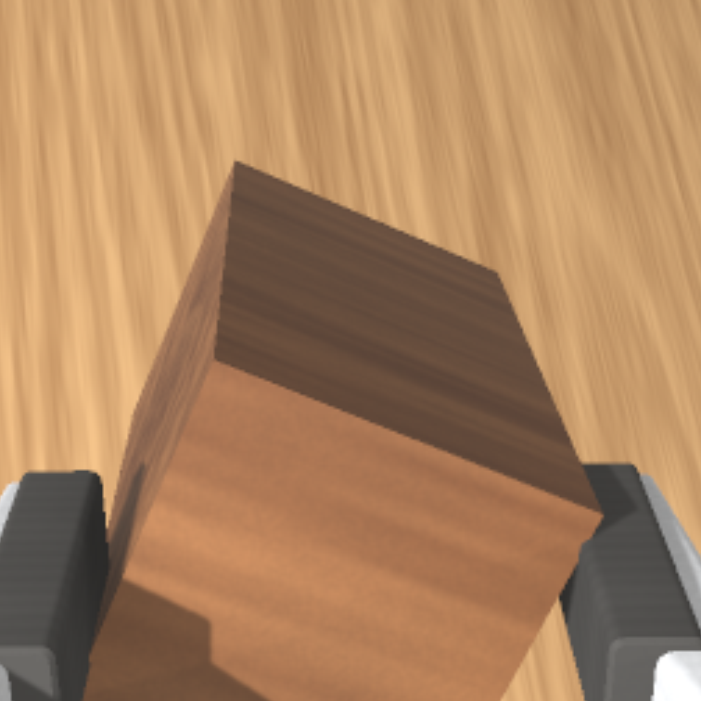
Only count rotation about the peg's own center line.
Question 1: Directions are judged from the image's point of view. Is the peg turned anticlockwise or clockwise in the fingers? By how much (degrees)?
Clockwise, 24 deg

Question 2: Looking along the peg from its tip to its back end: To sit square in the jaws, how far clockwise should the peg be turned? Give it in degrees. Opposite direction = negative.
24

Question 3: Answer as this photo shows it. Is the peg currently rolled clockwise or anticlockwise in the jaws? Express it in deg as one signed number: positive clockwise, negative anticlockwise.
24

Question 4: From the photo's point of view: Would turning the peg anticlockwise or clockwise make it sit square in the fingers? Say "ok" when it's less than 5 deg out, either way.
Anticlockwise
